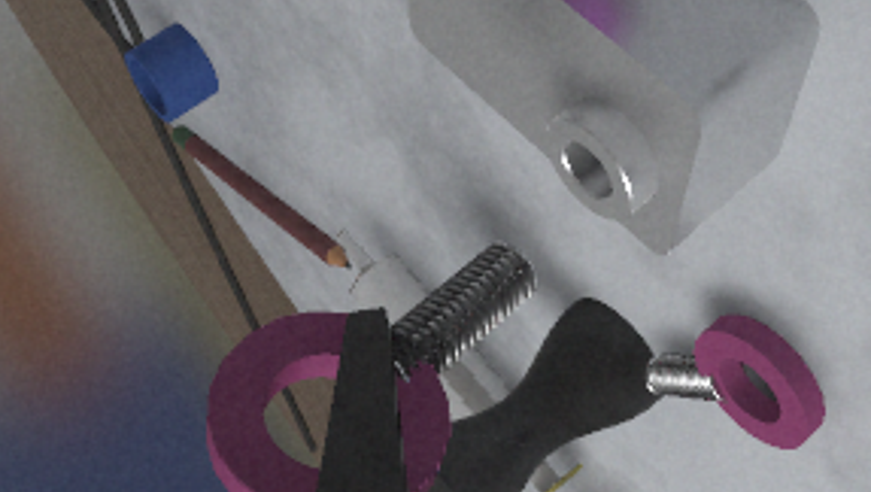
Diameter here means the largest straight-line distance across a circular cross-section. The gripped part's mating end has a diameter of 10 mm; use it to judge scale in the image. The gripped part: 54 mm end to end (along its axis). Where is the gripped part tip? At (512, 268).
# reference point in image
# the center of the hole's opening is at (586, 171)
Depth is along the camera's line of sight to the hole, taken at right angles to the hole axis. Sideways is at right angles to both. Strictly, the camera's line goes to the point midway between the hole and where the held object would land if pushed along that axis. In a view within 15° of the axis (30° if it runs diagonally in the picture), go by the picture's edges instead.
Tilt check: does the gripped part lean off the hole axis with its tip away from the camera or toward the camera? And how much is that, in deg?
Away, 13°

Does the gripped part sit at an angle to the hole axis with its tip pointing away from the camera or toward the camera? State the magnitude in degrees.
Away, 13°

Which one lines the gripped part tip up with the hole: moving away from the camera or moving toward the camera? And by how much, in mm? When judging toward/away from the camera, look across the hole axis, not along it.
Away, 6.0 mm

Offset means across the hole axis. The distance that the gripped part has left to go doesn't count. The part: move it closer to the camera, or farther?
Farther

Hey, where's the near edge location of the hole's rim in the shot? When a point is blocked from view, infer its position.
(598, 161)

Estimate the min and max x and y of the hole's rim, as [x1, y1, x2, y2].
[563, 143, 610, 199]

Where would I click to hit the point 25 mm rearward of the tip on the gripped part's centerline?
(396, 365)

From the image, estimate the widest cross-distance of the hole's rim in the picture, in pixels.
67 px

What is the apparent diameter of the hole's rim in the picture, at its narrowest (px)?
30 px

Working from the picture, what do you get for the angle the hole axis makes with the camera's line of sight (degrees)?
64°

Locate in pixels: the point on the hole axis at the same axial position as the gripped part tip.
(481, 252)

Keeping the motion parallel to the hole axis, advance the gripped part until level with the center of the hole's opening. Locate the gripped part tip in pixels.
(618, 184)

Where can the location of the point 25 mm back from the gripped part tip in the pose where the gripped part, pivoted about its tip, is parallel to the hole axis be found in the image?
(380, 369)
